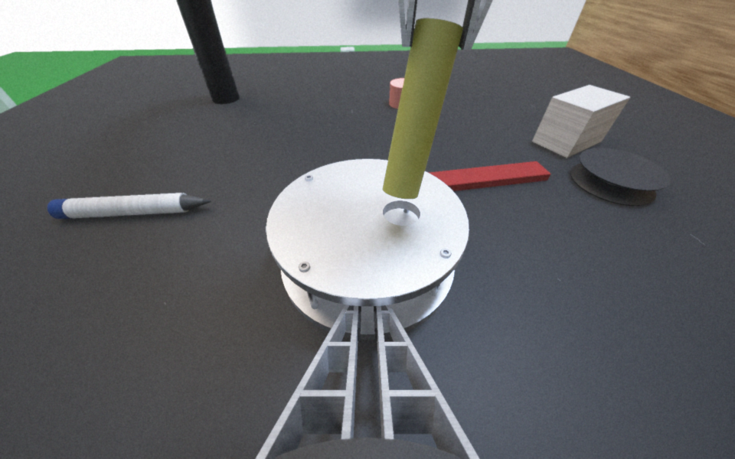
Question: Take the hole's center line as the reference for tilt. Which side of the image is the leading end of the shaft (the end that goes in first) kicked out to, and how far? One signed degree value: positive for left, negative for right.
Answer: 7°
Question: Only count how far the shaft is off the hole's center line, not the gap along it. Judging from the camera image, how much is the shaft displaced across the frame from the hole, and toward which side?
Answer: 2.3 mm toward the left
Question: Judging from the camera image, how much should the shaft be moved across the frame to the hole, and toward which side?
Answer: 2.3 mm toward the right
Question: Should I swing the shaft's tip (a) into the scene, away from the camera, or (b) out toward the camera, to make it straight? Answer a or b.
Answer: a
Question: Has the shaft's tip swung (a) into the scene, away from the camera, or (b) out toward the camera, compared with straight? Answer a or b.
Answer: b
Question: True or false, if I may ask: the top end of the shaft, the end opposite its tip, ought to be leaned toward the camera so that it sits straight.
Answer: True
